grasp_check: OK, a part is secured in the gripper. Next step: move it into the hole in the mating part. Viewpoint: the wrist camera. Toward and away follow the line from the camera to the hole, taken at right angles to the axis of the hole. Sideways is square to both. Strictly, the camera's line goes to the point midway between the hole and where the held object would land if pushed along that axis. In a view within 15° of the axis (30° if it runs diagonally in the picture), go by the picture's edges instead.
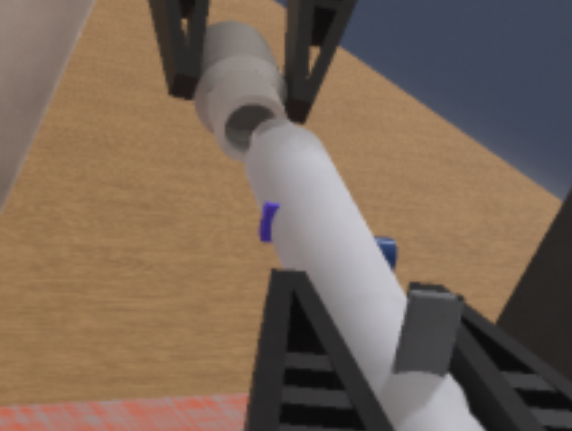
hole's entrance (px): [251, 129]
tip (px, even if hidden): [273, 137]
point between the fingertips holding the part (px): [352, 300]
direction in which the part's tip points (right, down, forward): [-0.05, -0.29, 0.95]
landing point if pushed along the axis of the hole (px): [258, 99]
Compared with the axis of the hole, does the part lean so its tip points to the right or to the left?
left
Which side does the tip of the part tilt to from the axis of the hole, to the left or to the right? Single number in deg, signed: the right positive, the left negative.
-2
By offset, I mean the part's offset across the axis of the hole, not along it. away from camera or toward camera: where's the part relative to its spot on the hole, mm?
toward camera, 3.6 mm
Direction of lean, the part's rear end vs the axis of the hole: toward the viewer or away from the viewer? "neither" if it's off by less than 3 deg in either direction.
neither
